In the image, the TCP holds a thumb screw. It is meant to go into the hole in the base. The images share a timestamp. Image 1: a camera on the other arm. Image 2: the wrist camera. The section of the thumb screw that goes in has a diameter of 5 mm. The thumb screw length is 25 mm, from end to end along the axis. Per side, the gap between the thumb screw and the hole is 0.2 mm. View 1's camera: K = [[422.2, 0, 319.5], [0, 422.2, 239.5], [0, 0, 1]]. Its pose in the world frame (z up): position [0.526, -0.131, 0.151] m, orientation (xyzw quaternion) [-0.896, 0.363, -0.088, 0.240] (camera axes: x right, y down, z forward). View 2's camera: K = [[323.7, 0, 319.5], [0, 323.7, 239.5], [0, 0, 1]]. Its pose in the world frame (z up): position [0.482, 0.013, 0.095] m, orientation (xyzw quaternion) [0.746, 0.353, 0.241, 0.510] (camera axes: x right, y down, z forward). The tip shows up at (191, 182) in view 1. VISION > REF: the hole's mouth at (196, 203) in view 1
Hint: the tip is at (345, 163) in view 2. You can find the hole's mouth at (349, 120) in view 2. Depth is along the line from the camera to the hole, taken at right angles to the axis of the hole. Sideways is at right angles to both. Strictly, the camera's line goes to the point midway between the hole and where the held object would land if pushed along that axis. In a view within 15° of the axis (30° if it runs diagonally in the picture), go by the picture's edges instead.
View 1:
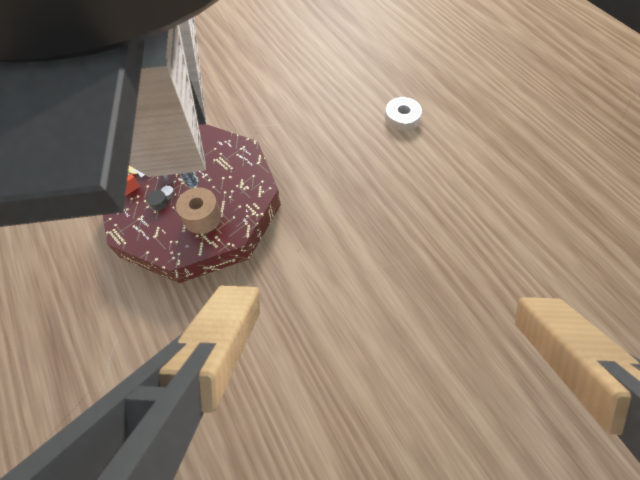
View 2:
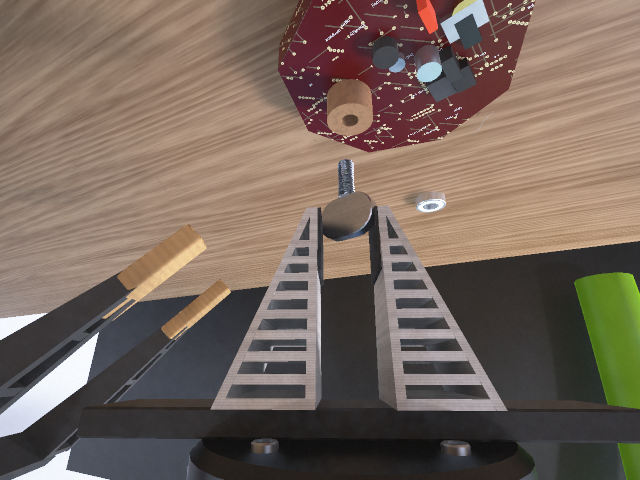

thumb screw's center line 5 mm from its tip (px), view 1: (187, 173)
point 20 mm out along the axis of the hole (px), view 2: (352, 173)
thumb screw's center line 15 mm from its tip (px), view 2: (346, 205)
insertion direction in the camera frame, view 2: [0.00, -0.93, 0.36]
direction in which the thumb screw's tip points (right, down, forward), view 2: [0.01, -0.93, 0.36]
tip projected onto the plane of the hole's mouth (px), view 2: (344, 126)
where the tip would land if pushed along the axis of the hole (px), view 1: (202, 206)
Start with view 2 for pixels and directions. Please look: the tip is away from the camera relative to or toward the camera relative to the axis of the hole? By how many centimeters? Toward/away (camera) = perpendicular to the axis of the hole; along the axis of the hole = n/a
0.24 cm away
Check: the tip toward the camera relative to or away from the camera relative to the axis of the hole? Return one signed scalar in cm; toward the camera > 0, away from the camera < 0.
-0.24
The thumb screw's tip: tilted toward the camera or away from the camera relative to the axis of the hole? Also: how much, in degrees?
0.0°
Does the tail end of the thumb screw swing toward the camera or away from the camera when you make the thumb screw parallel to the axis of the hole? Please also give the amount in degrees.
0.0°
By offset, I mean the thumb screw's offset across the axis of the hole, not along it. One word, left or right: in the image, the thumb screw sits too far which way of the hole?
left
